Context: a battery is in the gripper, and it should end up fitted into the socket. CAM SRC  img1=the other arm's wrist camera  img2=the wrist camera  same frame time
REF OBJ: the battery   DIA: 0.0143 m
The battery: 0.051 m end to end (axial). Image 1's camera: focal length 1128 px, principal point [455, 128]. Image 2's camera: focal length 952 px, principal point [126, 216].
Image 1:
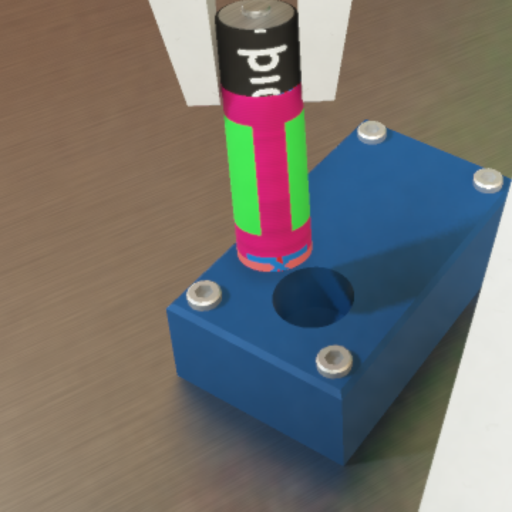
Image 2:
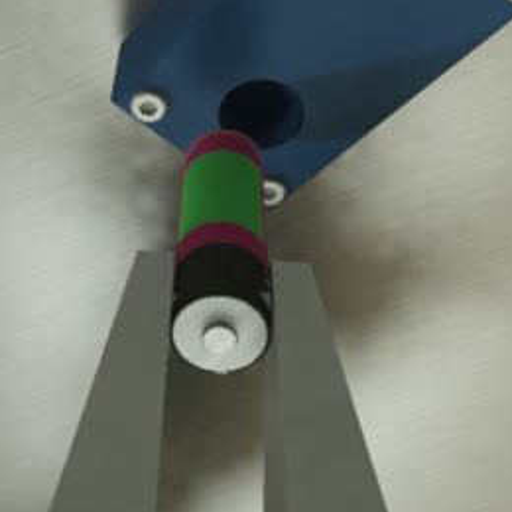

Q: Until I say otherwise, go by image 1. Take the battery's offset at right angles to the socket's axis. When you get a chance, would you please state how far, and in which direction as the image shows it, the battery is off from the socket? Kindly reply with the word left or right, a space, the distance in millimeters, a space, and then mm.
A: left 7 mm

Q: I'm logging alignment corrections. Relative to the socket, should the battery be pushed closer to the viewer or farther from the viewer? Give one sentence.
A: It should be pushed farther from the viewer.

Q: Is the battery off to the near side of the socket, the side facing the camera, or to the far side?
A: near

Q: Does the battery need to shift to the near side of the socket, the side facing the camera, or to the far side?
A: far

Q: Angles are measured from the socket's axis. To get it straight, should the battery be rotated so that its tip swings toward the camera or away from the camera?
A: Away from the camera
